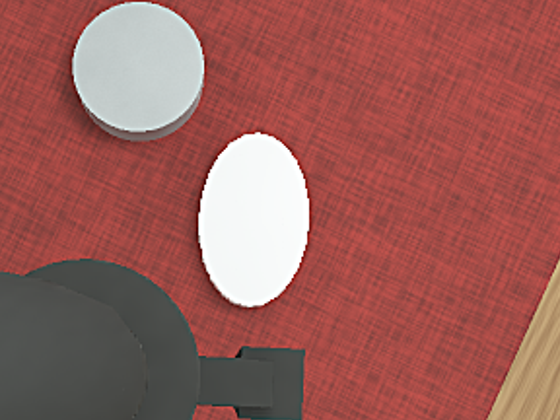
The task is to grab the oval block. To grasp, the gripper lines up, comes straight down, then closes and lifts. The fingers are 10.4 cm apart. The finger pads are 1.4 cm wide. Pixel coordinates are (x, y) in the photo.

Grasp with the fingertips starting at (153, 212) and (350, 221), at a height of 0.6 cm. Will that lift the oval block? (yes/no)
yes
